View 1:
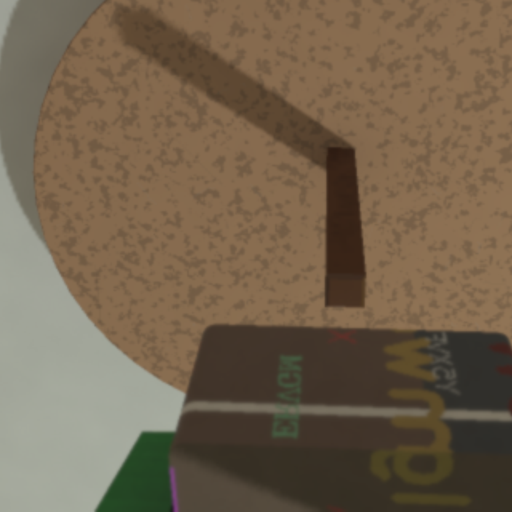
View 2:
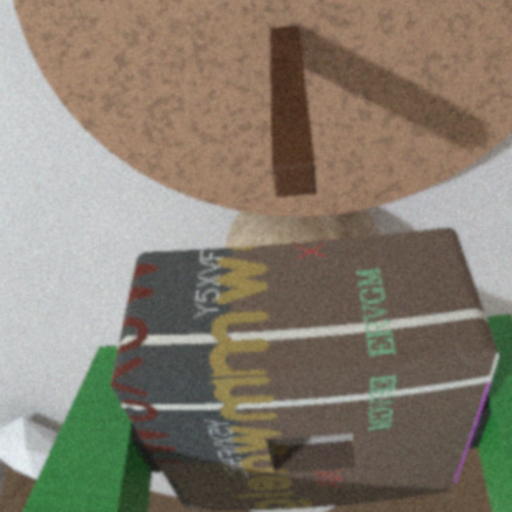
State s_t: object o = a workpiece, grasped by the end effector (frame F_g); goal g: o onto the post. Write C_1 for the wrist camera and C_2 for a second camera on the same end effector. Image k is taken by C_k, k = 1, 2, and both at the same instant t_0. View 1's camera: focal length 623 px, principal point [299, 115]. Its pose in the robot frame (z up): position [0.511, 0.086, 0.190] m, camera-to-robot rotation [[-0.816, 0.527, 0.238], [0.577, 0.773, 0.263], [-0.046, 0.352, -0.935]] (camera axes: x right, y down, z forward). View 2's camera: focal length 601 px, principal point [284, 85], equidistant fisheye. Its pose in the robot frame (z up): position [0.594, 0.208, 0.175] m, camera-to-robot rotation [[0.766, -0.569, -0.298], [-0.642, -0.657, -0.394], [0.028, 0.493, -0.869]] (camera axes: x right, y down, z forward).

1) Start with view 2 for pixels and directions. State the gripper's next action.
It's lined up and straight, so guide it straight on.
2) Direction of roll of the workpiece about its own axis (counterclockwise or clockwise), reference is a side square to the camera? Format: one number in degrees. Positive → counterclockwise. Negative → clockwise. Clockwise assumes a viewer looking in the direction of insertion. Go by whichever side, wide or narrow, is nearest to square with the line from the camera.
1
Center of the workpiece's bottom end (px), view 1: [351, 442]
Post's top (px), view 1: [345, 293]
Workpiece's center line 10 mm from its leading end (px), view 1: [353, 507]
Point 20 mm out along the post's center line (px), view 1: [347, 366]
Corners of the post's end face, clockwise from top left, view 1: [329, 279], [362, 280], [360, 307], [328, 306]
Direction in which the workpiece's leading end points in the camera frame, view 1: [0.04, -0.35, 0.94]
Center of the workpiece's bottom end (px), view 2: [305, 338]
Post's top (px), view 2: [295, 182]
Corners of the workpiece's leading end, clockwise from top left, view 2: [133, 250], [458, 223], [431, 392], [193, 411]
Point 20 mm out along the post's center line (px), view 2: [300, 258]
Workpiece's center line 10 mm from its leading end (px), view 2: [309, 396]
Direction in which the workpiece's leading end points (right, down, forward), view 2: [-0.03, -0.49, 0.87]
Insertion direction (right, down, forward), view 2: [-0.03, -0.49, 0.87]
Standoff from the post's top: 35.8 mm
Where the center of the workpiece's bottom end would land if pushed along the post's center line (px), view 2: [295, 185]
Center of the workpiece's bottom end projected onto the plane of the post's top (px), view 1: [345, 290]
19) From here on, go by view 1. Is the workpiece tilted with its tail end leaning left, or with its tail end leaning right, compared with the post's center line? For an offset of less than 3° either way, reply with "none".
none
